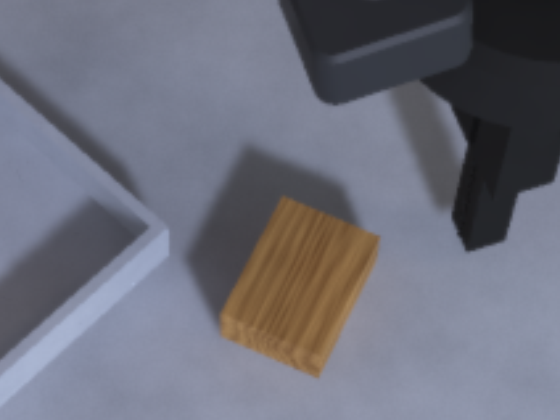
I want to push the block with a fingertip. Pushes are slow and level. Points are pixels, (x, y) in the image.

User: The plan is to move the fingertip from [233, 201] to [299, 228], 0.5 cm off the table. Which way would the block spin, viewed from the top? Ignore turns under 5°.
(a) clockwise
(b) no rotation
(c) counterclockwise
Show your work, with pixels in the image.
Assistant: In the image, it goes mostly right.
The center of mass is at [300, 286]. Projected to the push's height, it's at [299, 291].
The push's line passes above the center of mass.
Pushing right, above the center of mass, turns it clockwise.
Answer: a
